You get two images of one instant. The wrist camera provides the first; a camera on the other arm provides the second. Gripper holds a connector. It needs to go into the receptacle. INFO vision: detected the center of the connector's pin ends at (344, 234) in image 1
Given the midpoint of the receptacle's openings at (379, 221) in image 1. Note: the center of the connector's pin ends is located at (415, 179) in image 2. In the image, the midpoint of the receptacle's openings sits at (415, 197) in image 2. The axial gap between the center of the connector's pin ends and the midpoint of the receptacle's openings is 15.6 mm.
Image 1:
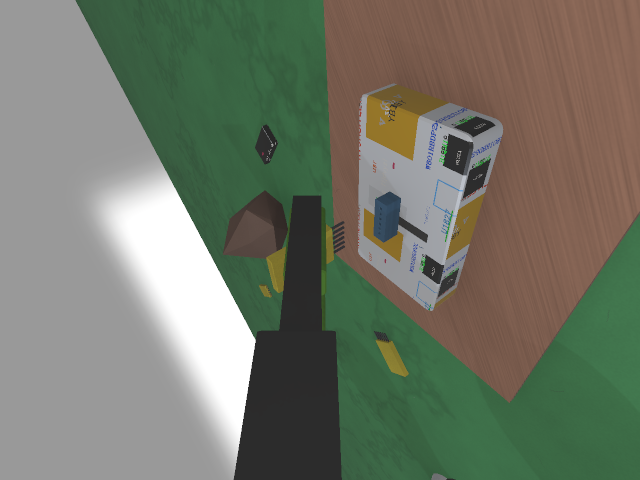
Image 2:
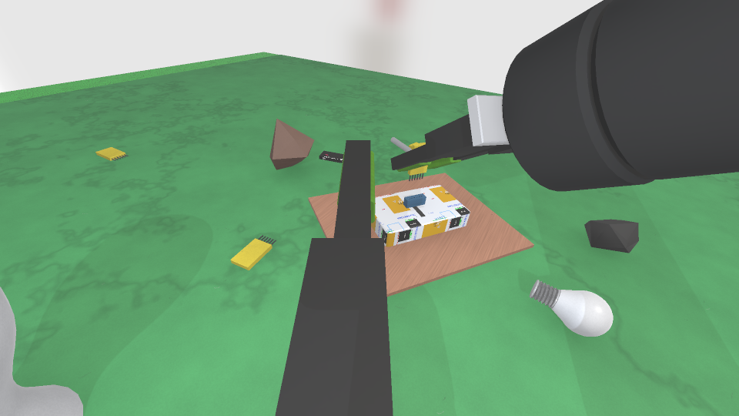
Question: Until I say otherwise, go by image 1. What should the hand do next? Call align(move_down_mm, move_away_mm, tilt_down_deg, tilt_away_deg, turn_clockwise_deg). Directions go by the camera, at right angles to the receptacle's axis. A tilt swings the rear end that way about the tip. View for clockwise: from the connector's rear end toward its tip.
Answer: align(2.5, -2.7, -1, 0, 0)
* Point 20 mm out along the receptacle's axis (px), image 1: (341, 243)
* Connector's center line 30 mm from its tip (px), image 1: (279, 271)
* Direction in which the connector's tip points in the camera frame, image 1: [0.79, -0.46, 0.40]
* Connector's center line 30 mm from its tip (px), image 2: (421, 147)
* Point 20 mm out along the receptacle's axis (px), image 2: (419, 177)
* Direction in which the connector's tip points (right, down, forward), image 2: [-0.06, 0.80, 0.60]
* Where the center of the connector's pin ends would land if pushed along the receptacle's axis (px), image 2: (412, 195)
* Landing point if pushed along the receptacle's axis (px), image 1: (373, 217)
